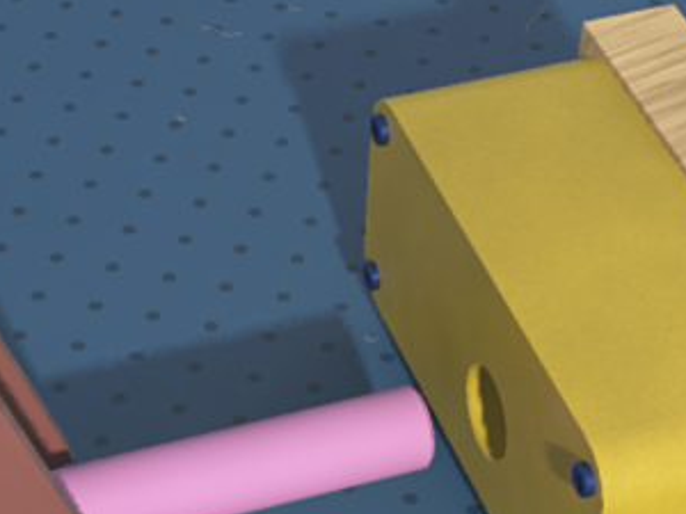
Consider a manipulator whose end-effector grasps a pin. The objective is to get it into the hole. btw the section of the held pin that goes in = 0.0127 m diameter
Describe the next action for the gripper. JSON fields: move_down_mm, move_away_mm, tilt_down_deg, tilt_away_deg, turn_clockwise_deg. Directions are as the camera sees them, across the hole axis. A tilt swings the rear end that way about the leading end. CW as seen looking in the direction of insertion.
{"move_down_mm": 0.6, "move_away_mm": -0.5, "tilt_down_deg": 0, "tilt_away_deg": 0, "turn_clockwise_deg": 0}
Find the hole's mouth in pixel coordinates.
(486, 413)
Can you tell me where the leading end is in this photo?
(420, 425)
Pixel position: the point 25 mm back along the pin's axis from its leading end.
(265, 463)
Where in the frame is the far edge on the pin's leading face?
(410, 428)
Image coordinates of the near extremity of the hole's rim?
(502, 410)
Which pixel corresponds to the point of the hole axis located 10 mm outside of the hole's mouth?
(425, 428)
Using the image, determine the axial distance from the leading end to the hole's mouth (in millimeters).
10.5
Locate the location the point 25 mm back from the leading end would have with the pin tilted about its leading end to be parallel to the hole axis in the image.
(265, 463)
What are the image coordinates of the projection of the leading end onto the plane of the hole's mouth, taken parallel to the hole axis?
(484, 410)
